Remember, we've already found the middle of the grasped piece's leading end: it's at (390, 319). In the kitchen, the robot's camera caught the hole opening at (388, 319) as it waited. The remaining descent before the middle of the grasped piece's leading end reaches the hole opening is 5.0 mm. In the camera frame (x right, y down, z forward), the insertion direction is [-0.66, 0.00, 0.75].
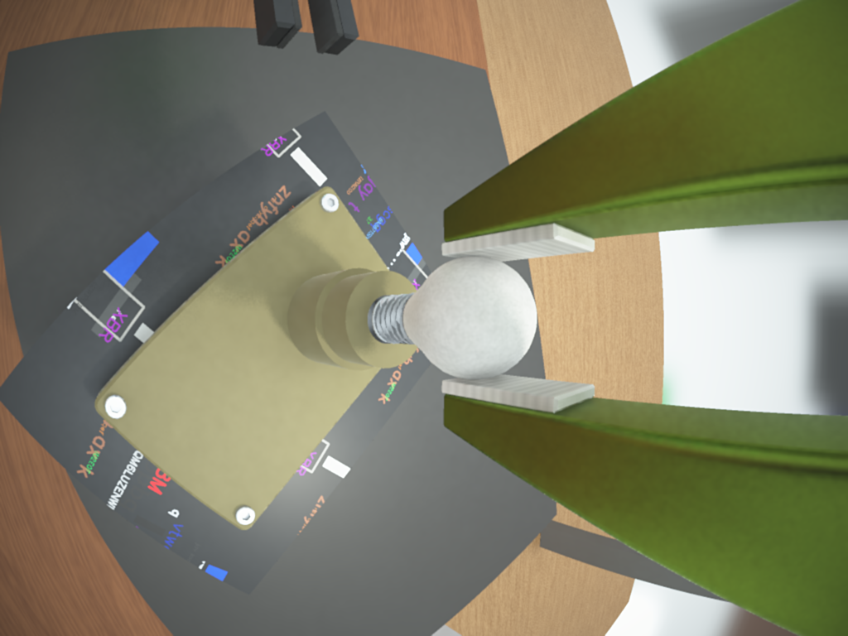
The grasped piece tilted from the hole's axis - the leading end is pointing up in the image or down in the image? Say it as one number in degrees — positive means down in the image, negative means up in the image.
0.7
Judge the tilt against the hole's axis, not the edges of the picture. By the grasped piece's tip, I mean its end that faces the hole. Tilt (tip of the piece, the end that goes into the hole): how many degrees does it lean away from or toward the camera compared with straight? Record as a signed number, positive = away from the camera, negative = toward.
-2.1°
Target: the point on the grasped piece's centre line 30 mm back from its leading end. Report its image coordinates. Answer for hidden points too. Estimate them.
(488, 317)
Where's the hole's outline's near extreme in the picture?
(367, 319)
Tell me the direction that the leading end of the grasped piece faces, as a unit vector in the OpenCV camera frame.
[-0.69, 0.01, 0.73]
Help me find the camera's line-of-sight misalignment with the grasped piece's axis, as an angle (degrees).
38.4°
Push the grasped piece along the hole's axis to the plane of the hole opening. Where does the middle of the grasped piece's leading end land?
(378, 319)
